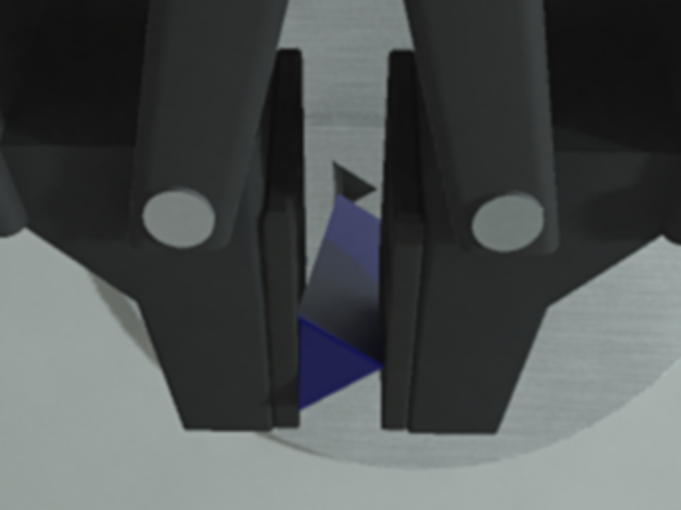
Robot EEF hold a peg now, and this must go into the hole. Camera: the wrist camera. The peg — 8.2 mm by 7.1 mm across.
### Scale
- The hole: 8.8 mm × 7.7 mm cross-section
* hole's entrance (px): (347, 188)
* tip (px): (356, 226)
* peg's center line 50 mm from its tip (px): (331, 340)
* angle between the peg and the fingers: 61°
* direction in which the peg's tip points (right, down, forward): [0.06, -0.40, 0.92]
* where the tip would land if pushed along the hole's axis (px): (382, 189)

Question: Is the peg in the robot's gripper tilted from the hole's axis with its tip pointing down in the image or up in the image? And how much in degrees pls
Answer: up, 3°

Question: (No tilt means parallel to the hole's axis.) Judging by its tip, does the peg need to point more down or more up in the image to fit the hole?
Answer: down

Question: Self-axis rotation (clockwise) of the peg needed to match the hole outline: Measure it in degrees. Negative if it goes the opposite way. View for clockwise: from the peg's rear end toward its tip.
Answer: 0

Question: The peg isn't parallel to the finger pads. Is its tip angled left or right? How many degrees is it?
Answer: right, 3°
